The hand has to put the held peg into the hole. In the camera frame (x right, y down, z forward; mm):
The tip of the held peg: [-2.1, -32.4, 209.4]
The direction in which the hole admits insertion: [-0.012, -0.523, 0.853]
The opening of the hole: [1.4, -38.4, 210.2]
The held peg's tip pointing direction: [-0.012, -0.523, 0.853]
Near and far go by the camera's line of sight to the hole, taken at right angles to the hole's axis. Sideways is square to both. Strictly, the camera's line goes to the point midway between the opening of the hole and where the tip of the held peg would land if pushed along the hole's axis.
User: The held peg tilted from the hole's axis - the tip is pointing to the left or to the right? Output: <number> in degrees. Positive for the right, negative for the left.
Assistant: 0
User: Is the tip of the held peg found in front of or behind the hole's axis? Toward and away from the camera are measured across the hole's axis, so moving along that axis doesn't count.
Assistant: Behind
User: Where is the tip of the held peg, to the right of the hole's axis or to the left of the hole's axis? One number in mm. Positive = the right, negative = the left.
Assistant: -3.7
